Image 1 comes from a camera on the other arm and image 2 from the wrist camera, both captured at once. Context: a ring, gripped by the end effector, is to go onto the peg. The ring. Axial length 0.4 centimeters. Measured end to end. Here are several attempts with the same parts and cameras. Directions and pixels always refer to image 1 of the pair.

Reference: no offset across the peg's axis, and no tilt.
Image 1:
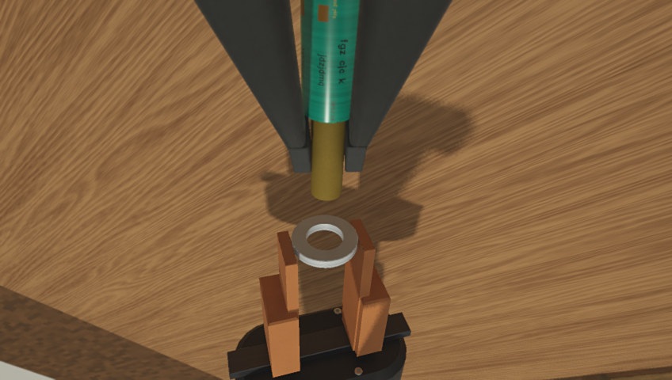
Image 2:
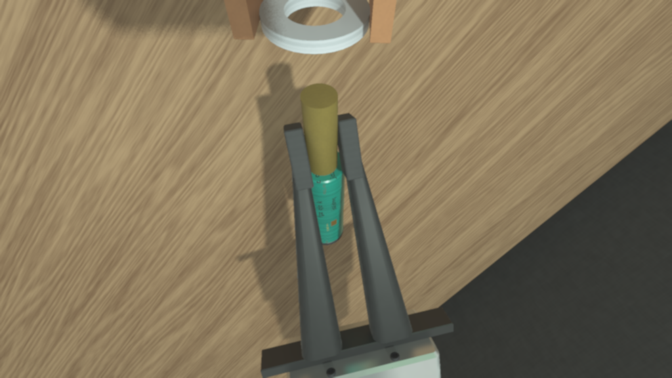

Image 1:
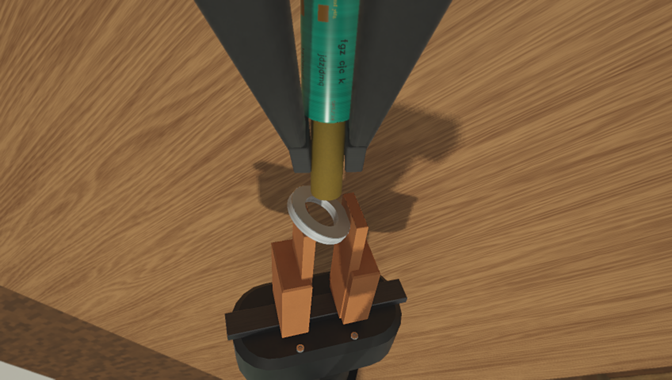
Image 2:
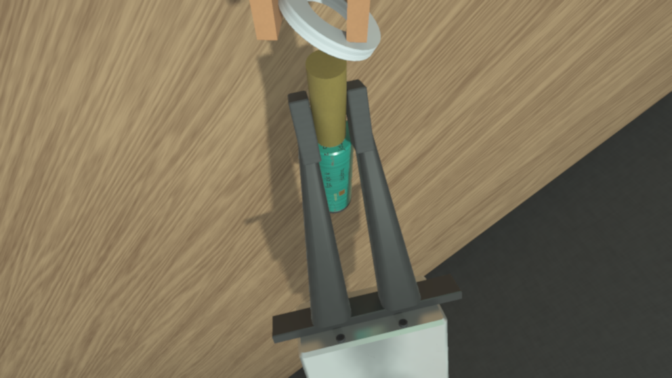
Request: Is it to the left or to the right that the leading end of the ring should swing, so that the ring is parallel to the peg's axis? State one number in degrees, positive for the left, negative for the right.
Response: 30
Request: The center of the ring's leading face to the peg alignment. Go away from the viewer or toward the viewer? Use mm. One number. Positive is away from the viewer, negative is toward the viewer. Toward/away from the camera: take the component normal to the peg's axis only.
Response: -2
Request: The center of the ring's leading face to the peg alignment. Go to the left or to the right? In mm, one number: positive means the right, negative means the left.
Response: 2

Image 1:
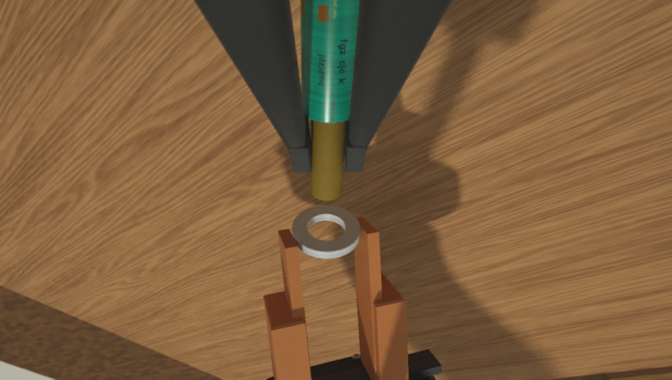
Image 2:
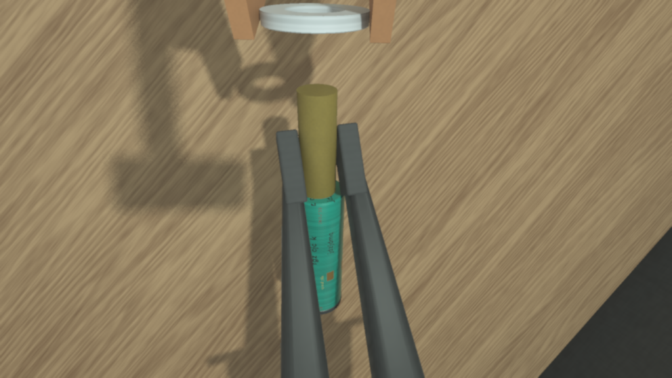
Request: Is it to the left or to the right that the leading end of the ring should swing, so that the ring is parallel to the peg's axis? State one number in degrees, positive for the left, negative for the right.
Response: 0
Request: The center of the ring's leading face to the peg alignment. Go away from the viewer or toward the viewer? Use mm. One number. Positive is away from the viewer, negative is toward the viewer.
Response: 2
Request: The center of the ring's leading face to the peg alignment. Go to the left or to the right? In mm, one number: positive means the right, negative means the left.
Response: -1
